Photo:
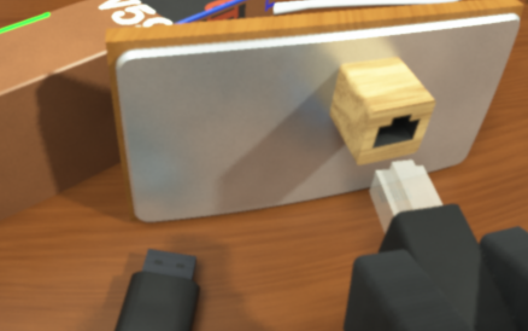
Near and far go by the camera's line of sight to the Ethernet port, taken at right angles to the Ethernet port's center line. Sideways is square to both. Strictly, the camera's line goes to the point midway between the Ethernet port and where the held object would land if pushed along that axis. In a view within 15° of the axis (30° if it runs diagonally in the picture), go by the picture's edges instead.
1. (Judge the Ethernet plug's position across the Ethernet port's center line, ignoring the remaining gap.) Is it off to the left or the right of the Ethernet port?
left

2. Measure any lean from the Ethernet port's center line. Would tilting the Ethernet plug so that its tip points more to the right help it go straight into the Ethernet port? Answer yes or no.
no

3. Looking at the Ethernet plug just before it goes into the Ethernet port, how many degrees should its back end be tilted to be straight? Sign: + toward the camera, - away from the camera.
-8°

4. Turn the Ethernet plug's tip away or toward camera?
toward

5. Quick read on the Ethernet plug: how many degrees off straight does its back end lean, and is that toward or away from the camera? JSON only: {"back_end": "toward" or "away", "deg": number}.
{"back_end": "toward", "deg": 8}
